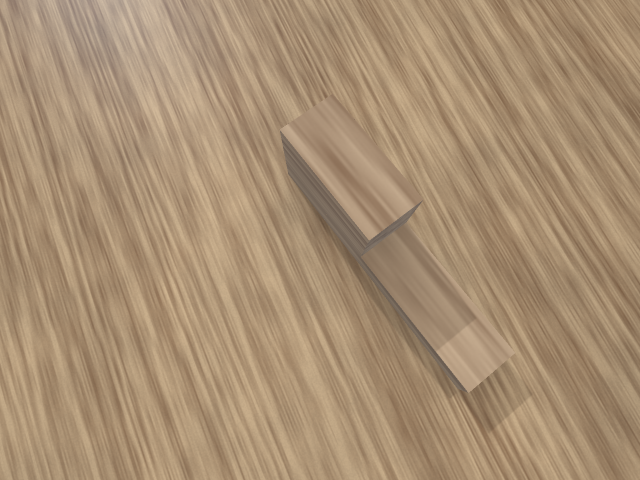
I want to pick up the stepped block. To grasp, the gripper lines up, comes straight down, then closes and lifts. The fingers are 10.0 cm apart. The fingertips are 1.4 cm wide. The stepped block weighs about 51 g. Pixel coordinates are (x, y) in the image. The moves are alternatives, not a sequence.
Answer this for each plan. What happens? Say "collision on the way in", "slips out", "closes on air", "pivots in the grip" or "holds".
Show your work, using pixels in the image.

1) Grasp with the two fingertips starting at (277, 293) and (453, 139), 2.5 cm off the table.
Way in: clear.
The fingers overlap it by 1.8 cm from their tips.
Width at the pads: 2.6 cm
Once gripped, the pads press on it head-on.
Weight: about 51 g
Center of mass: (370, 218), 0.1 cm horizontally from the middle of where it's gripped
The pads can hold that.
Answer: holds

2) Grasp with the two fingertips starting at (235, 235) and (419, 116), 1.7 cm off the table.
Way in: clear.
The fingers overlap it by 2.7 cm from their tips.
Width at the pads: 2.6 cm
Once gripped, the pads press on it head-on.
Weight: about 51 g
Center of mass: (370, 218), 2.7 cm horizontally from the middle of where it's gripped
The pads can hold that.
Answer: holds

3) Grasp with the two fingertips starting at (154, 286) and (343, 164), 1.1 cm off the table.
Way in: a finger hits the stepped block at (359, 142).
Answer: collision on the way in

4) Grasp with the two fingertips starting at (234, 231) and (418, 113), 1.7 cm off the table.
Way in: clear.
The fingers overlap it by 2.7 cm from their tips.
Width at the pads: 2.6 cm
Once gripped, the pads press on it head-on.
Weight: about 51 g
Center of mass: (370, 218), 2.8 cm horizontally from the middle of where it's gripped
The pads can hold that.
Answer: holds

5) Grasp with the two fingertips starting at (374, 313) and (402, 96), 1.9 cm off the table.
Way in: clear.
The fingers overlap it by 2.5 cm from their tips.
They meet a corner or a slope.
That's too steep for friction to hold.
Answer: slips out

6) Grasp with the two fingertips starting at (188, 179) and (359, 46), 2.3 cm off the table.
Way in: clear.
Between the pads: nothing. They close 1.1 cm to the side of it.
Answer: closes on air
